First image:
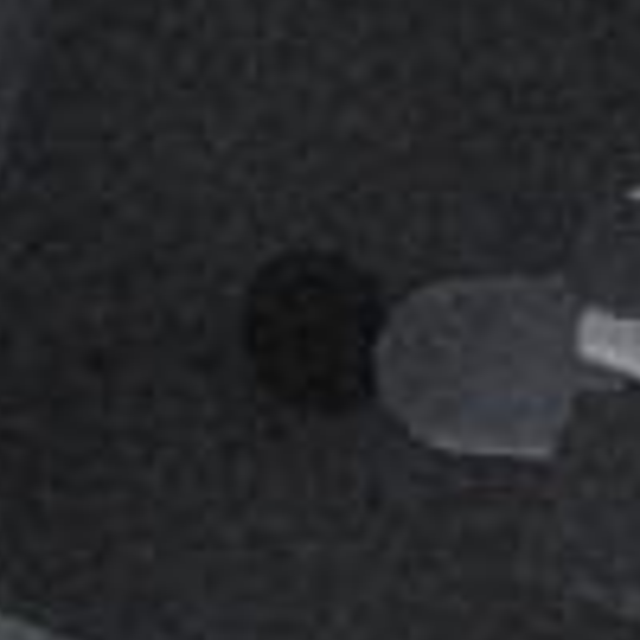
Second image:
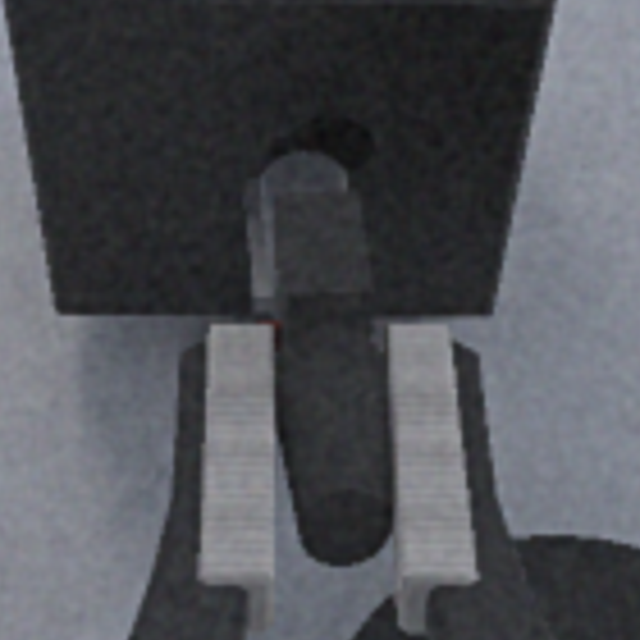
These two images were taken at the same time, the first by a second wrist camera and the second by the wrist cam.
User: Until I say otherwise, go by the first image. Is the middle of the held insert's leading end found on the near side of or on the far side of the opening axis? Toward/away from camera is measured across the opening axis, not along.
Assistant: Far side
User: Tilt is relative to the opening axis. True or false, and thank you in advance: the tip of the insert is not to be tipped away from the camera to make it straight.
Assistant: True
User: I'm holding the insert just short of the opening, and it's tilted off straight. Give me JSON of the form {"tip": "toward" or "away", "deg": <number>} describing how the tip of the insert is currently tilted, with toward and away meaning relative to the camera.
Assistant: {"tip": "away", "deg": 7}
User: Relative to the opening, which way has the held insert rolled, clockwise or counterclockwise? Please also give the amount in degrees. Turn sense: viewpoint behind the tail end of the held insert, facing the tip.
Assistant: 1° counterclockwise
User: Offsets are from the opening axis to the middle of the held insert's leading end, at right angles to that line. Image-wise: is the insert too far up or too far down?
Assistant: Too far down
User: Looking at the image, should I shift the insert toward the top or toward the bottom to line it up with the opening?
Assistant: Shift it toward the top of the image.
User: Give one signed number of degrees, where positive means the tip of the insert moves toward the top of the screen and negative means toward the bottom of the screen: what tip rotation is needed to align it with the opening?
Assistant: -4
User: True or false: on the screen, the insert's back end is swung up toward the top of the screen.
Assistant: False
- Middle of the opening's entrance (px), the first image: [321, 332]
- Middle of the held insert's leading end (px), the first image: [459, 365]
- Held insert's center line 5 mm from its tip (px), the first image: [533, 367]
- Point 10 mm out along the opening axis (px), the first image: [475, 316]
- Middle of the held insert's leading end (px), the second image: [302, 183]
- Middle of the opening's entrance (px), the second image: [330, 146]
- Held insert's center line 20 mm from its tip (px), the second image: [320, 330]
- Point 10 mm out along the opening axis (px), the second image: [332, 221]
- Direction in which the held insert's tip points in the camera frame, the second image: [-0.07, -0.72, 0.69]
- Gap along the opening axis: 6 mm
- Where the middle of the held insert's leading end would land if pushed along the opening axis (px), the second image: [301, 138]
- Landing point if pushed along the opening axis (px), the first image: [366, 373]
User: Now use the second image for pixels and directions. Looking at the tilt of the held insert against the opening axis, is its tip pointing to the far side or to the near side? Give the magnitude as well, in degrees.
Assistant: 6° to the far side
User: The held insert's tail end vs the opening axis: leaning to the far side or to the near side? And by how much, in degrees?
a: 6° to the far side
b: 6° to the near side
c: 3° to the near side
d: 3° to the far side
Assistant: b
